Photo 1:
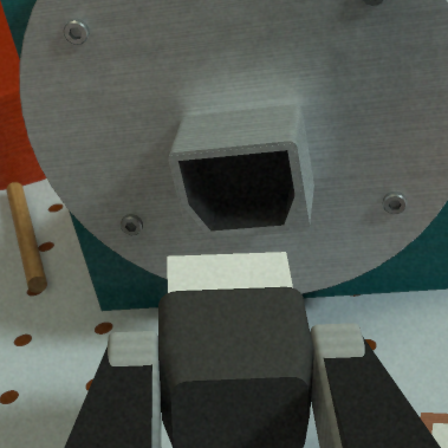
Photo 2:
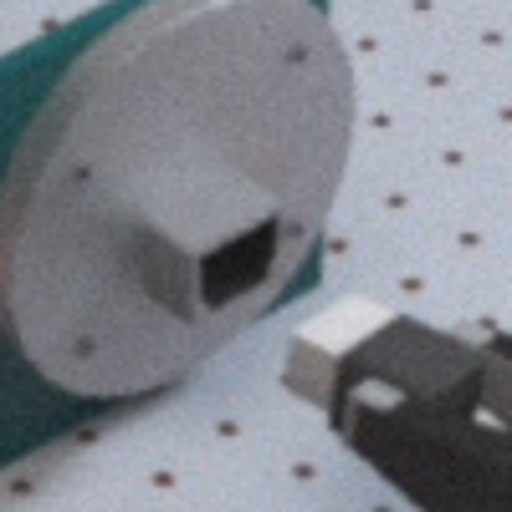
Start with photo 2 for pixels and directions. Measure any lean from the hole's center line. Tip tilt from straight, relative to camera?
7.4° toward the camera.
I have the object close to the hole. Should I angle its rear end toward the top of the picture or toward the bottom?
Bottom
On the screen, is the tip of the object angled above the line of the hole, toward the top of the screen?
No
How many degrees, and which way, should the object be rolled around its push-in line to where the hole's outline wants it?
10.3° counterclockwise.
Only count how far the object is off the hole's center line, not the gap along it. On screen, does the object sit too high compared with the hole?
No
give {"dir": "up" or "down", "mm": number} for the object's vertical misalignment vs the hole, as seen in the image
{"dir": "down", "mm": 3}
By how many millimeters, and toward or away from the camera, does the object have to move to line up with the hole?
3 mm toward the camera.
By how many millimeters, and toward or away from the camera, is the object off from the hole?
3 mm away from the camera.
